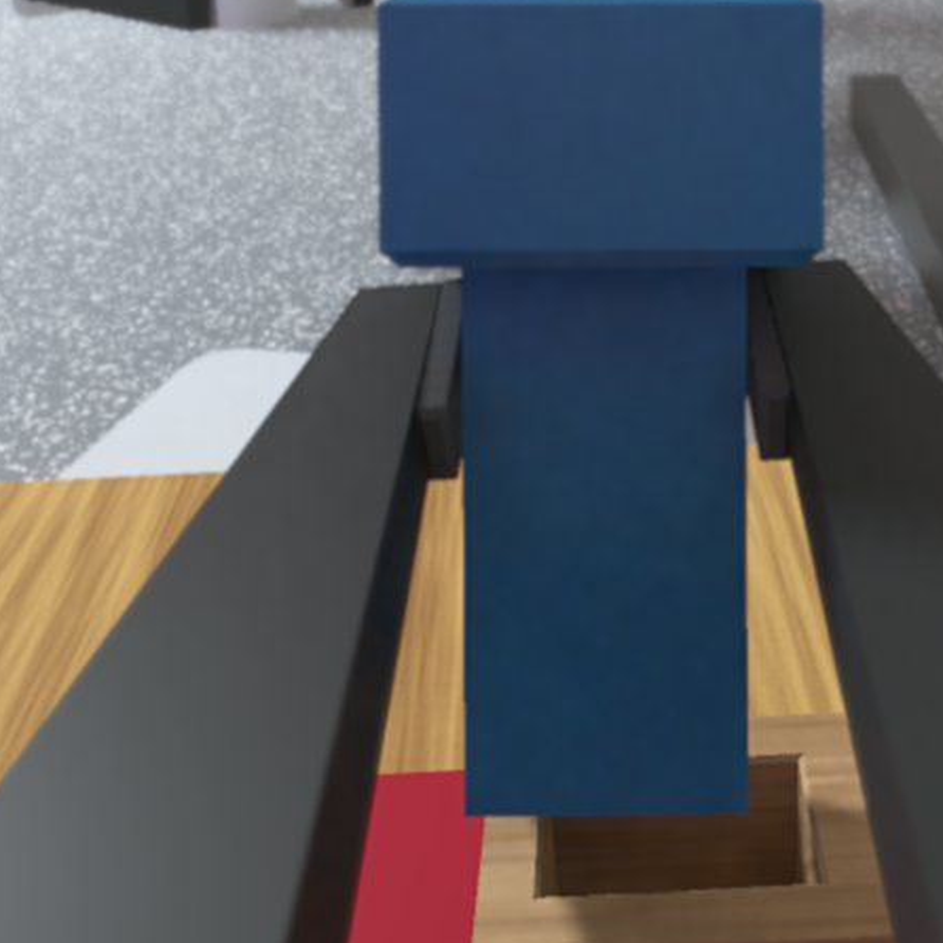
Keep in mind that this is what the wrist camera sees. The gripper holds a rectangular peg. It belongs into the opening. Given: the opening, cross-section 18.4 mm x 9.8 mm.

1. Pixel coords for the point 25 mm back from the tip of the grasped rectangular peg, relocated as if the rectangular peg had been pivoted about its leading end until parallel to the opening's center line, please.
(585, 469)
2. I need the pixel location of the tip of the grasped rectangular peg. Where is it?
(607, 781)
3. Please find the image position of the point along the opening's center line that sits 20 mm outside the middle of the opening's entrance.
(667, 590)
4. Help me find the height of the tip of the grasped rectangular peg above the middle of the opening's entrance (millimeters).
4
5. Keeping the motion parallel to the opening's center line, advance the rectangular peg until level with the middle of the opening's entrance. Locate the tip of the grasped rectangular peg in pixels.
(610, 826)
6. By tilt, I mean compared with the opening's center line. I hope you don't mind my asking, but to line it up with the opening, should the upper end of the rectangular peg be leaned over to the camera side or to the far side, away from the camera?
Camera side
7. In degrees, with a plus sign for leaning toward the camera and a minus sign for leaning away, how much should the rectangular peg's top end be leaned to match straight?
+24°
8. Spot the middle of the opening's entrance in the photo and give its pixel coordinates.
(676, 822)
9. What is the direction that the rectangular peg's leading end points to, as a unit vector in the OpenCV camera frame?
[0.01, 1.00, 0.00]
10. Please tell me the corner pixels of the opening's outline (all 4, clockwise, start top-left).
(546, 770), (798, 757), (822, 879), (539, 894)
